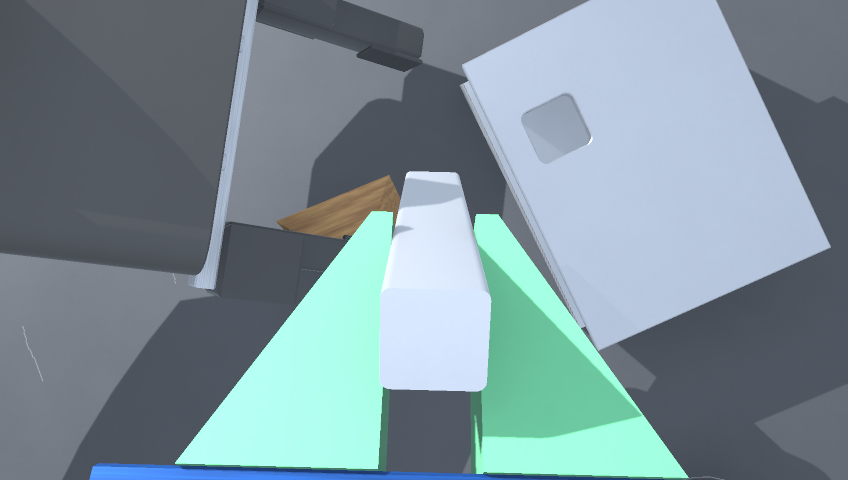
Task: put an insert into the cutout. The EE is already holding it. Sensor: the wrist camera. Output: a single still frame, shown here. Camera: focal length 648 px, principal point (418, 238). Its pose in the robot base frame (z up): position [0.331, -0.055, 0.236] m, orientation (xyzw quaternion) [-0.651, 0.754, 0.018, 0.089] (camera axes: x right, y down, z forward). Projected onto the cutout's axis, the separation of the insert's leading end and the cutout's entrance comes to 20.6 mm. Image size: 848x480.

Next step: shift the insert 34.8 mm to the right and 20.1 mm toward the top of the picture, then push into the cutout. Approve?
Not yet. Swing the insert's back end 4° to the left and 11° toward the top of the picture, pivoting on its tip. Twist it 28° anticlockwise, as seen from its back end. Then make that move, and slide it straight in.
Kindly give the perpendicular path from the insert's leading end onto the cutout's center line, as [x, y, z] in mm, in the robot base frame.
[14.2, -37.5, 0.5]
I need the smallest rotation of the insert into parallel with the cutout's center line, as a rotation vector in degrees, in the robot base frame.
[-2, 12, 0]
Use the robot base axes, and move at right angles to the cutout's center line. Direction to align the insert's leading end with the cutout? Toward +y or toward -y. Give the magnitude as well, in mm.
-y, 37.5 mm
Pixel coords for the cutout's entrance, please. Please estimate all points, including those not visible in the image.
(556, 128)
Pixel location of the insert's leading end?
(431, 198)
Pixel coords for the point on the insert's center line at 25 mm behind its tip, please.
(432, 220)
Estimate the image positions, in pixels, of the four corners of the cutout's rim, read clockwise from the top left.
(519, 115), (570, 90), (594, 140), (543, 165)
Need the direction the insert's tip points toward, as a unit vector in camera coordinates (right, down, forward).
[0.02, -0.26, 0.97]
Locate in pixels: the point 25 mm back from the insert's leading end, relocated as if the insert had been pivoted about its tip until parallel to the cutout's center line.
(424, 198)
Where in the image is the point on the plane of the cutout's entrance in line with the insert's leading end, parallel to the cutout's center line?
(436, 197)
